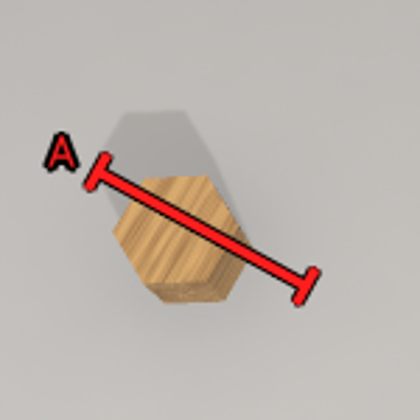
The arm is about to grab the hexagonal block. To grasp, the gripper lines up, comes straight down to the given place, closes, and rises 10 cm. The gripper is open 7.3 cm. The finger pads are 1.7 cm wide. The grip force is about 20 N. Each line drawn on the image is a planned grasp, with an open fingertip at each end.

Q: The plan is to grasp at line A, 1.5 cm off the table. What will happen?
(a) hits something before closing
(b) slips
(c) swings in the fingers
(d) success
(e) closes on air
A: d
